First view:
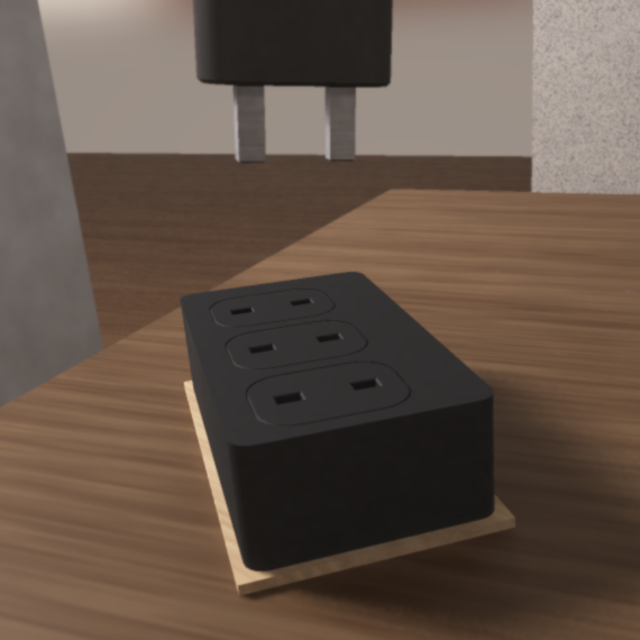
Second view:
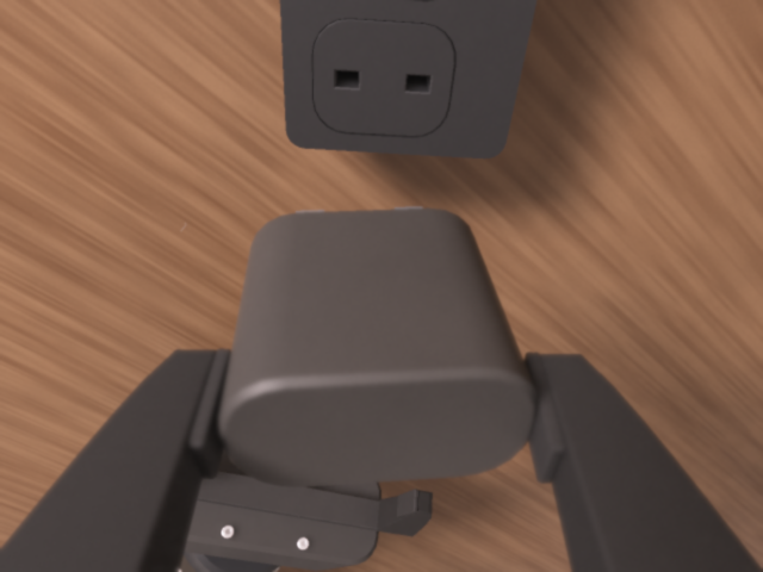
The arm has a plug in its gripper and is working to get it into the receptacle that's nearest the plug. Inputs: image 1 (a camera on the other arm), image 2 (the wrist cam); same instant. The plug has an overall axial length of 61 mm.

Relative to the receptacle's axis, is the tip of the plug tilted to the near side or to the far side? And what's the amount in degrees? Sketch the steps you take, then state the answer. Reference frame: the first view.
If it were straight, the plug would be seen about 81° from end-on
It's seen about 83° from end-on
Its back end leans 83 - 81 = 2° to the far side, so its tip points to the near side
Final answer: 2° to the near side
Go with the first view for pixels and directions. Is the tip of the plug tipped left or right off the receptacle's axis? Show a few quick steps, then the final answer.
Tip at (296, 161)
30 mm back along its center line: (294, 27)
If it were straight, that would be at (284, 27)
The difference has a component of 10.6 px right
At about 4.43 px/mm, that's 10.6 / 4.43 = 2.4 mm
Its back end leans asin(2.4 / 30) = 5° that way, so its tip points left
Final answer: left
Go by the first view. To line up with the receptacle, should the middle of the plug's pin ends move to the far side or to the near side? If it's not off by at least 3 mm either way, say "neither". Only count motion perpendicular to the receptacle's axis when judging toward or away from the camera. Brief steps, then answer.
The first view: tip at (296, 161), receptacle at (327, 391)
The second view: tip at (359, 215), receptacle at (382, 81)
Let g be the gap along the axis, d the offset away from the first view's camera, and s the offset to the right in the first view
s ≈ -2.8 mm
In the first view it looks 55.3 mm out along the axis: 0.91 g + 0.41 d = 55.3
In the second view it looks 28.2 mm out along the axis: 0.31 g - 0.91 d + 0.26 s = 28.2
Solving: g = 65.1 mm, d = -9.6 mm
Final answer: far side
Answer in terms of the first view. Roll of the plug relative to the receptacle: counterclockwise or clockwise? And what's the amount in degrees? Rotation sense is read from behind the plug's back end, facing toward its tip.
3° counterclockwise
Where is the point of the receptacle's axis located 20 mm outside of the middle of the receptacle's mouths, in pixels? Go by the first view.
(322, 323)
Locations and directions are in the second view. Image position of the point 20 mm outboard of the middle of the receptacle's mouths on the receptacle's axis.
(382, 105)
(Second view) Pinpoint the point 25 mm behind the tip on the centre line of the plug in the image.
(366, 282)
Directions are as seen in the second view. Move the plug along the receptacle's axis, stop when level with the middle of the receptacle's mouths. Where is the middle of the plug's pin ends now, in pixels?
(365, 109)
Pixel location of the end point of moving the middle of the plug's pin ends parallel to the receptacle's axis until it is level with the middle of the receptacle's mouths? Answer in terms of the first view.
(318, 406)
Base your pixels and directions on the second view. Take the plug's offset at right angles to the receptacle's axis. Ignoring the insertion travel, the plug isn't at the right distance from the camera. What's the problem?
It's too far from the camera.
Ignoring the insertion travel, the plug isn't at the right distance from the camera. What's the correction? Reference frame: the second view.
Bring it closer to the camera.
